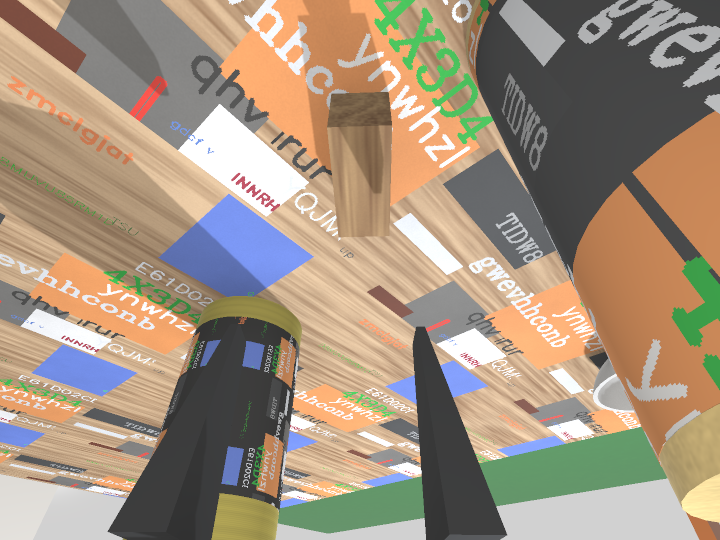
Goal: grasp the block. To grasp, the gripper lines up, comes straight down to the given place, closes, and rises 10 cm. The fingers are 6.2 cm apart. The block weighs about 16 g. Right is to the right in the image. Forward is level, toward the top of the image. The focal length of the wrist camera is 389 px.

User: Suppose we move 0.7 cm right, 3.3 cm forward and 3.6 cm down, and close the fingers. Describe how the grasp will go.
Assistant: The fingers miss it, and close on air.

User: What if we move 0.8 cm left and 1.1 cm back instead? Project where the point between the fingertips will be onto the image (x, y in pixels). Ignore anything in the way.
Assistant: (308, 350)

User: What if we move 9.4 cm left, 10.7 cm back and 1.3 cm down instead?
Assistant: (181, 415)
